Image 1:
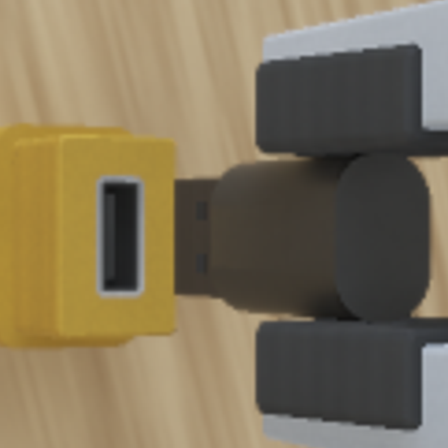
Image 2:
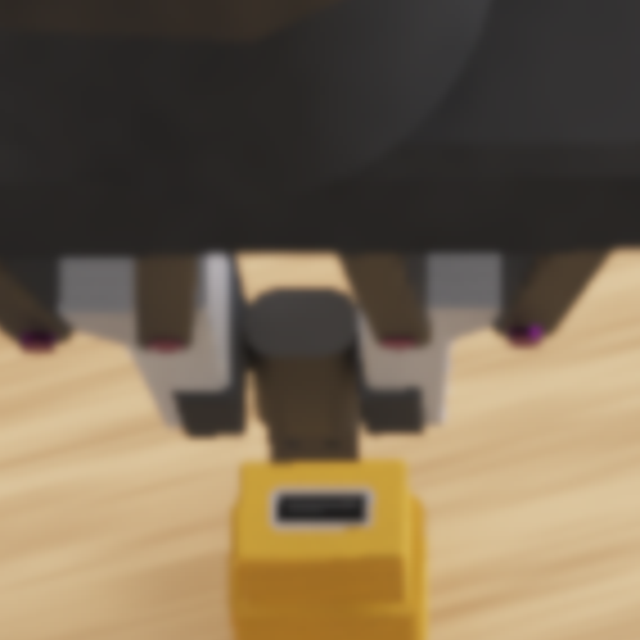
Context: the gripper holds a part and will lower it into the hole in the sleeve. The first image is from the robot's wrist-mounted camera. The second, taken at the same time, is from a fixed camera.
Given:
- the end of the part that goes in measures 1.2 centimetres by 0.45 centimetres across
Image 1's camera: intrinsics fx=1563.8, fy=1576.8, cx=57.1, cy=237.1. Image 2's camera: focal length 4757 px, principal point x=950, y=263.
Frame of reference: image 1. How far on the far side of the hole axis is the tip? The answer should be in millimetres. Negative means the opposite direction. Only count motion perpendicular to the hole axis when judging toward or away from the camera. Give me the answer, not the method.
0
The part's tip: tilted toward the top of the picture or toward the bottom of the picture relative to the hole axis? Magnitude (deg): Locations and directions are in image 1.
0°
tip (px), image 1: x=190, y=237
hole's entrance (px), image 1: x=120, y=236
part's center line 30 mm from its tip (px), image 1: x=365, y=237
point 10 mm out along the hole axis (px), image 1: x=163, y=236
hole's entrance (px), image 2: x=322, y=508
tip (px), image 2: x=315, y=449
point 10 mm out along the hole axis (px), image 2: x=318, y=471
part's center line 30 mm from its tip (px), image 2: x=302, y=331
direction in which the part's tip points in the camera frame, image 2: [-0.06, 0.53, 0.85]
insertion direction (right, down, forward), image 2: [-0.06, 0.53, 0.84]
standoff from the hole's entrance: 16 mm
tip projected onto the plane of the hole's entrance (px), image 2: x=321, y=508
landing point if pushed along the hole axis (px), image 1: x=120, y=237
